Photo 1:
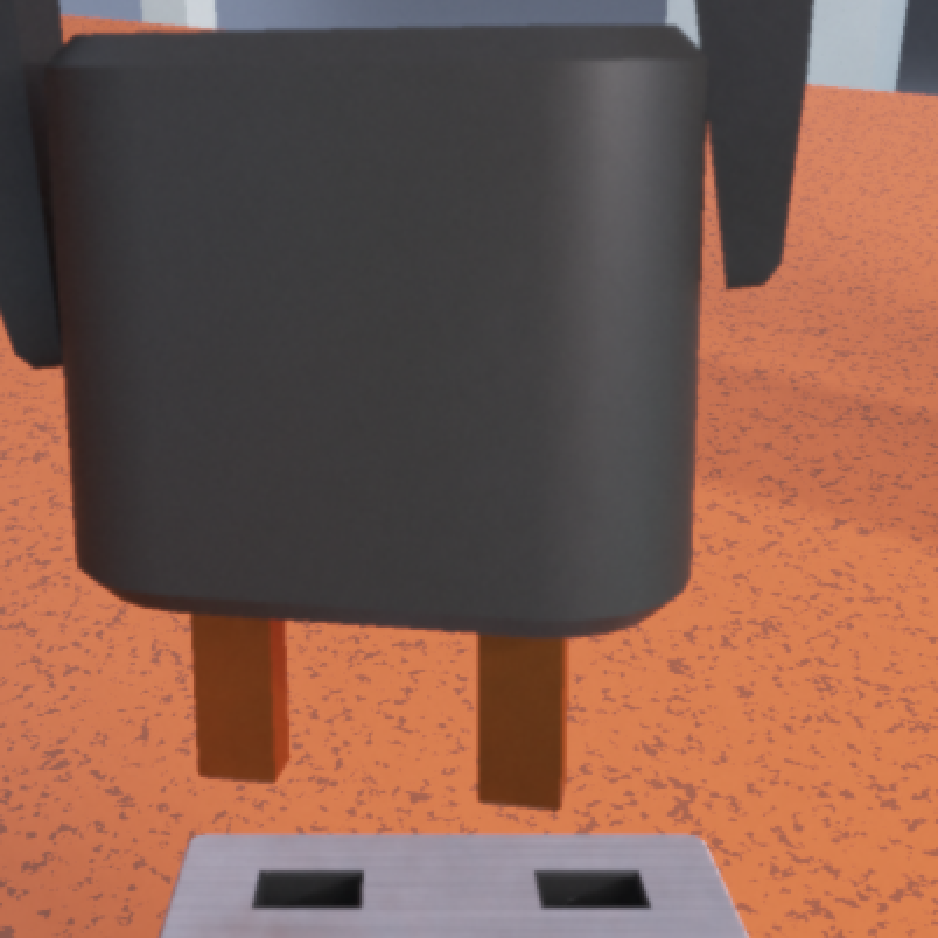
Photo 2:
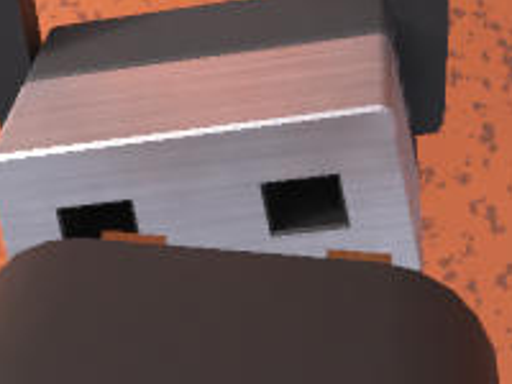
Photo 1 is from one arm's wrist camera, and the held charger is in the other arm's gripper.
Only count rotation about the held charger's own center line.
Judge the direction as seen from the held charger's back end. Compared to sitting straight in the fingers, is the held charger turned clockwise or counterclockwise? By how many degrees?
0 degrees
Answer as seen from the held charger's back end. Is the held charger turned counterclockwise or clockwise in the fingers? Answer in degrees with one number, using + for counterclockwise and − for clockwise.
0
